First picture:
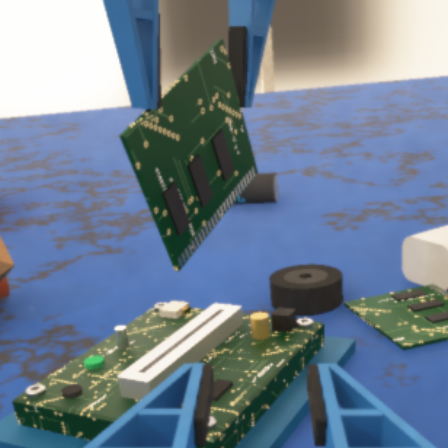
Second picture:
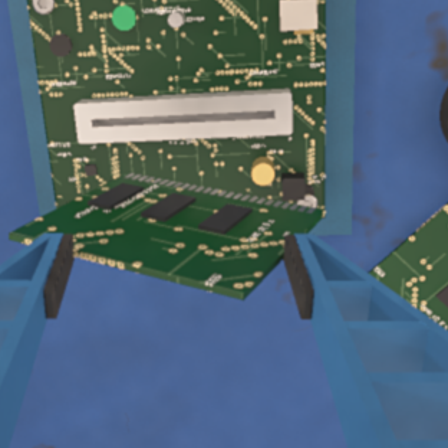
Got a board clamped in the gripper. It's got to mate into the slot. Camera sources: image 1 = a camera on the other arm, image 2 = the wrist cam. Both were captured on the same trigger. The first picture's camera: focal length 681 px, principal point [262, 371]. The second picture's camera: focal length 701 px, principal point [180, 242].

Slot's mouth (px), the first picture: [185, 338]
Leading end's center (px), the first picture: [219, 219]
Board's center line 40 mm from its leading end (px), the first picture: [181, 102]
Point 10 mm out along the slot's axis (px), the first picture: [181, 310]
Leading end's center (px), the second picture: [219, 192]
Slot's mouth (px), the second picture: [181, 119]
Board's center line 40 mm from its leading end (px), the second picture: [131, 253]
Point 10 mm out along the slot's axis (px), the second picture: [177, 126]
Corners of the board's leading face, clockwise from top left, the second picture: [129, 172], [322, 208], [322, 215], [129, 178]
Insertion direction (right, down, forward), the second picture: [0.11, -0.37, 0.92]
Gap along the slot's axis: 37.9 mm
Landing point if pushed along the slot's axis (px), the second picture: [228, 153]
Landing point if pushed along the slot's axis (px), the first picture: [230, 326]
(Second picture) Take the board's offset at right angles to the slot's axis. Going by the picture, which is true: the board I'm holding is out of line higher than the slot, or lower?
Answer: lower
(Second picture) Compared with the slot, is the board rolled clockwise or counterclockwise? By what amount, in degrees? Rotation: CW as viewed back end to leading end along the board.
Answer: Clockwise, 5 degrees
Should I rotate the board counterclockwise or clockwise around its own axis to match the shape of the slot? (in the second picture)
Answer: Counterclockwise
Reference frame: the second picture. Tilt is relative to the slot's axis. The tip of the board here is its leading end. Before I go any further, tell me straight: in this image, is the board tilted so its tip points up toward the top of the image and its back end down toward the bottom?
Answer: Yes
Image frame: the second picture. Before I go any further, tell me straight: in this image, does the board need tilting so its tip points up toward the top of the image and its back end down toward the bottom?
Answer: No
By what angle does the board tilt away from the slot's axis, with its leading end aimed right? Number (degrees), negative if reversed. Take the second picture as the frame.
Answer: +22
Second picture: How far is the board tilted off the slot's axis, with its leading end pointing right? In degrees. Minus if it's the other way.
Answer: +22
